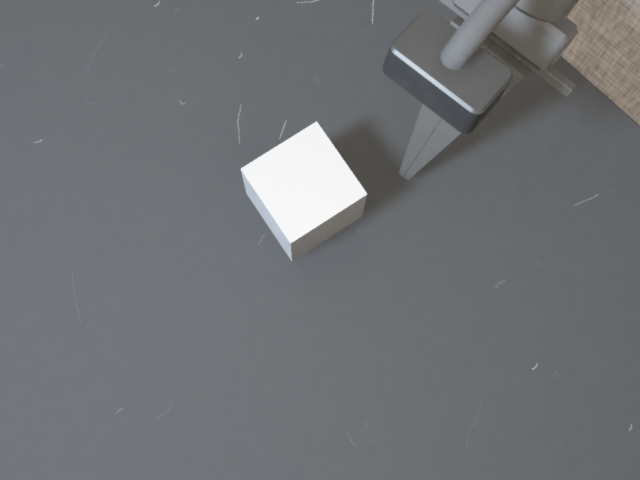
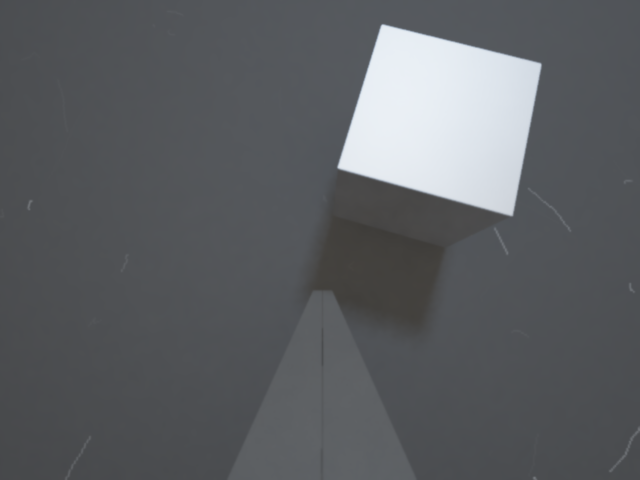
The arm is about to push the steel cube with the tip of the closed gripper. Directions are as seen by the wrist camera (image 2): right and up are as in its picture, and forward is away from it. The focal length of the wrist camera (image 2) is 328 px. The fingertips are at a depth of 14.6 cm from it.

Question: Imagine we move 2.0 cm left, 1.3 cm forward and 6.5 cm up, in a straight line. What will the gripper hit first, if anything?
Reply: Nothing

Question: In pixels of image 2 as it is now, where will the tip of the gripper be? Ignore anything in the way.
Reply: (281, 155)

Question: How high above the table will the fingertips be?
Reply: 0.8 cm

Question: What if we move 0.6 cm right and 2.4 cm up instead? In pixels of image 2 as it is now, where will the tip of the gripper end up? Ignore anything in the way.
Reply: (335, 239)

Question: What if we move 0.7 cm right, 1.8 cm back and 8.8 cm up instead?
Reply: (340, 77)

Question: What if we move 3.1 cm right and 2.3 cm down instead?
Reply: (391, 346)

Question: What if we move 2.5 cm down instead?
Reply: (322, 351)

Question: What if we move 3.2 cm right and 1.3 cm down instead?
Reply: (395, 323)
